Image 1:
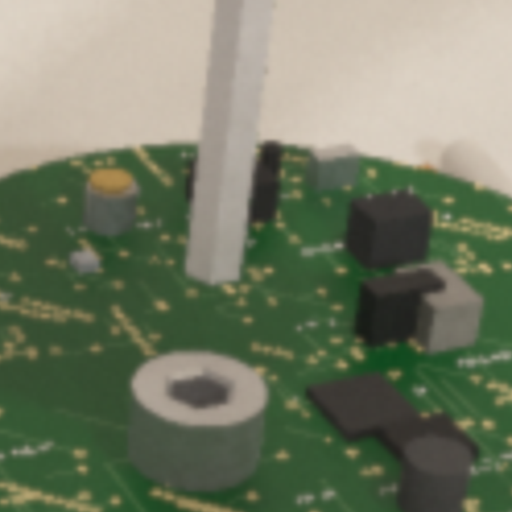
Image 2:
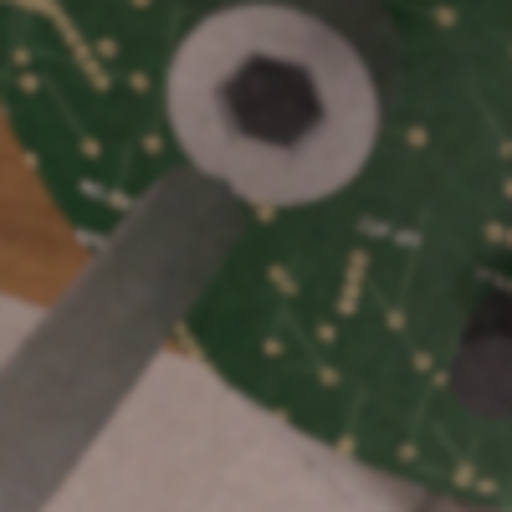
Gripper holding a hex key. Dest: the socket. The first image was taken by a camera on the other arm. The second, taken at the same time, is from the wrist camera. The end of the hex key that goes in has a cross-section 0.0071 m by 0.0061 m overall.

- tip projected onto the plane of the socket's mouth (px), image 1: [200, 388]
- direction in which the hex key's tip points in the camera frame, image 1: [0.01, 0.79, 0.61]
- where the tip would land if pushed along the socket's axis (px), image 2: [270, 106]
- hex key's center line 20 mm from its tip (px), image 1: [230, 120]
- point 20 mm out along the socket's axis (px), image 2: [178, 231]
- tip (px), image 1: [213, 270]

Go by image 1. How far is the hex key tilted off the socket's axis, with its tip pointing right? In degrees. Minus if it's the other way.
0
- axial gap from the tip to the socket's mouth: 16.4 mm

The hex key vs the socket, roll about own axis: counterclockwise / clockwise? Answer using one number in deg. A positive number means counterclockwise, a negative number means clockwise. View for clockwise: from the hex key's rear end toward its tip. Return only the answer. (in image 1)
-2
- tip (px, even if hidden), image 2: [197, 206]
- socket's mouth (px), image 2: [270, 107]
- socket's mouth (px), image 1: [199, 388]
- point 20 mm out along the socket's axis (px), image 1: [215, 244]

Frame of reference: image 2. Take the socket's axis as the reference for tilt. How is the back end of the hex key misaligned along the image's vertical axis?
Tilted down

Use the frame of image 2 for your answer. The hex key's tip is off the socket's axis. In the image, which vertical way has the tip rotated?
Up
